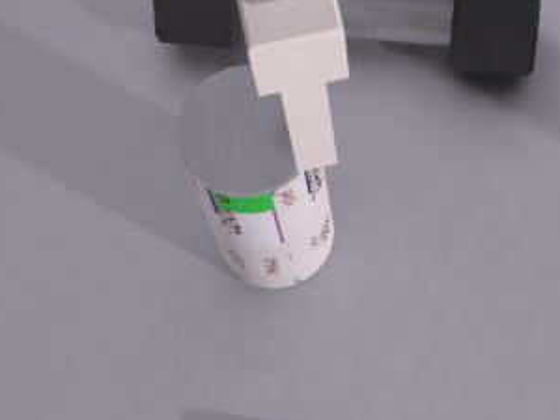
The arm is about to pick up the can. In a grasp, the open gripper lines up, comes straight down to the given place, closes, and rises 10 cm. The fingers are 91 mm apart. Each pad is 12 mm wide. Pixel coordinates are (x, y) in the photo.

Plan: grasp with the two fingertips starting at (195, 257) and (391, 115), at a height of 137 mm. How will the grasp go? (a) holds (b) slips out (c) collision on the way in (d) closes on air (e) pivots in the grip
d
